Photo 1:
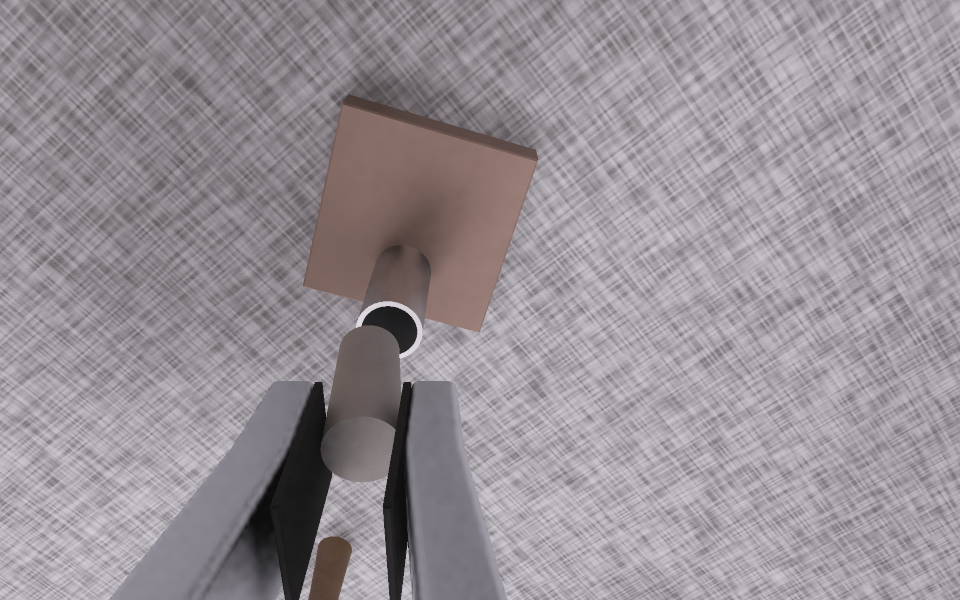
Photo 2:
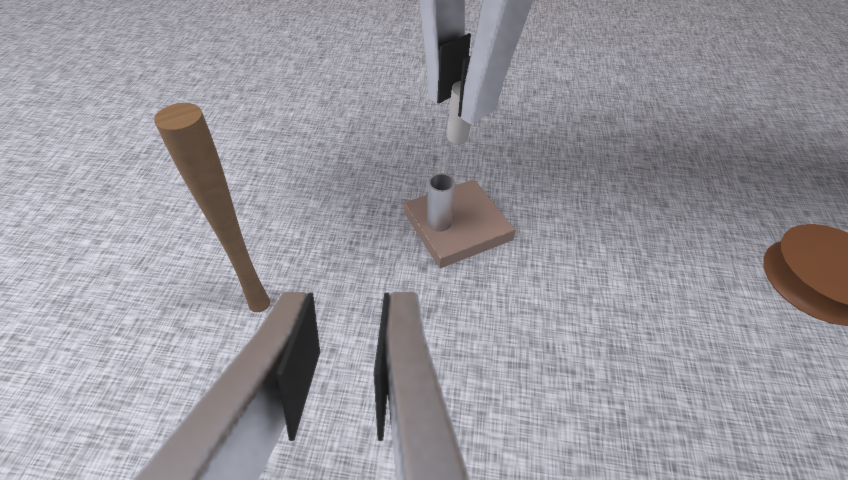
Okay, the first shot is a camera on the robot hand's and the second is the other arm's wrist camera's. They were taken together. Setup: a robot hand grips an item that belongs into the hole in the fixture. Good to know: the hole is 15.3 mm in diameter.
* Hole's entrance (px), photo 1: (389, 331)
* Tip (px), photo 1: (369, 351)
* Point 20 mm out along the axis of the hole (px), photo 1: (380, 369)
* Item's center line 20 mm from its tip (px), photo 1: (365, 401)
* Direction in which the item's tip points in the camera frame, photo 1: [-0.09, -0.46, 0.88]
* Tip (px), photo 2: (457, 136)
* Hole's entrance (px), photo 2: (441, 182)
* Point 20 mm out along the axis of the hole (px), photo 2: (443, 159)
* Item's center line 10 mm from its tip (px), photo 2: (459, 124)
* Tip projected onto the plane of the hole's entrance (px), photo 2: (453, 173)
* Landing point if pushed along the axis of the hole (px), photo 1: (384, 291)
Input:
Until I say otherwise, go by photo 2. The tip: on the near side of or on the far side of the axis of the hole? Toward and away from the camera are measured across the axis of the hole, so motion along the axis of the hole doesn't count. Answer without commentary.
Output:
Far side
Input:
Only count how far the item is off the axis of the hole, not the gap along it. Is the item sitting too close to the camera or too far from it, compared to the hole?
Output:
Too far
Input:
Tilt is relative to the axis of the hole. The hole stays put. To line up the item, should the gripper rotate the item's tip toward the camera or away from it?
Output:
Rotate the tip 4° toward the camera.
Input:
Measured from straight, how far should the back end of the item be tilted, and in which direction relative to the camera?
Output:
4°, away from the camera
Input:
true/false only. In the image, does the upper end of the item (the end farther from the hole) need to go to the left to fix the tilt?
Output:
true
